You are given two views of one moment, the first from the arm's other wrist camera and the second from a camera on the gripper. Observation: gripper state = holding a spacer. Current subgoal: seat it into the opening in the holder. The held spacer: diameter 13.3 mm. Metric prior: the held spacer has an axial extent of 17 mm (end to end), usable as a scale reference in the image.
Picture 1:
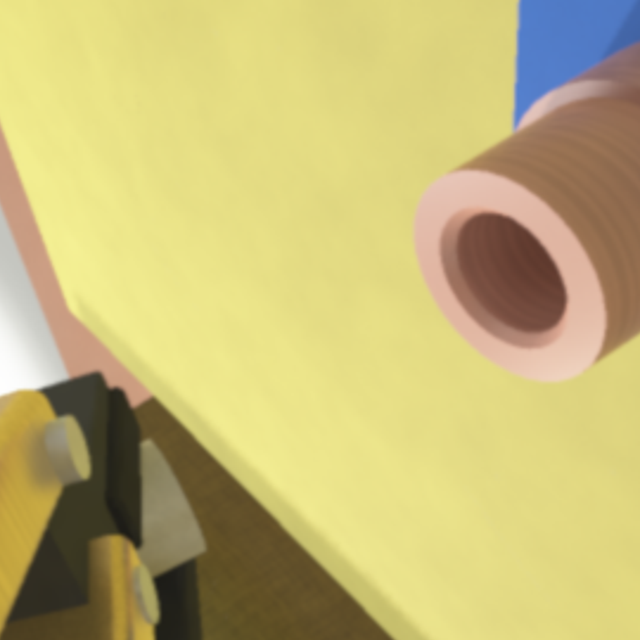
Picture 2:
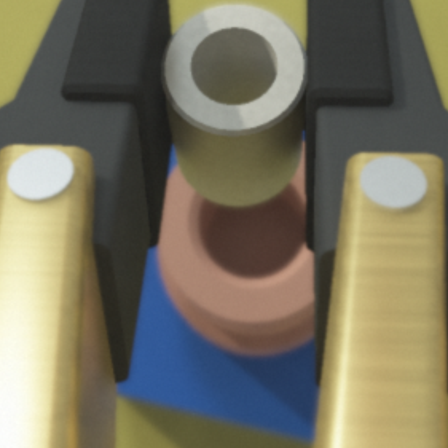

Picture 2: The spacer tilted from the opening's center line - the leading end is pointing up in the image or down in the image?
Down
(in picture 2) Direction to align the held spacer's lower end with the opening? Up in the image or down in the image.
Up
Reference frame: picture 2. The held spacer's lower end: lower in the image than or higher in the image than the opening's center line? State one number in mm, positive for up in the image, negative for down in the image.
-2
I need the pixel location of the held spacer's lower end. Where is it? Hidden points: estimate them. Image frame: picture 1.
(176, 495)
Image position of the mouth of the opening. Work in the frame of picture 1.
(499, 279)
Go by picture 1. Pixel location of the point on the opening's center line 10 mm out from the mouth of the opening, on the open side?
(433, 321)
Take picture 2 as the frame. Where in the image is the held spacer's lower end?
(238, 144)
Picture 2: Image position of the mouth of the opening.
(252, 219)
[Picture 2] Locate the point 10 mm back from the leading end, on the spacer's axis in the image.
(236, 101)
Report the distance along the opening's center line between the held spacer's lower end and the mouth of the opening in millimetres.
47 mm
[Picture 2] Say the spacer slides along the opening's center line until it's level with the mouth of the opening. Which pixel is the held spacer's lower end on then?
(252, 232)
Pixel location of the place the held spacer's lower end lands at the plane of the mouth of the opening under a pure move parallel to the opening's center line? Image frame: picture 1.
(511, 283)
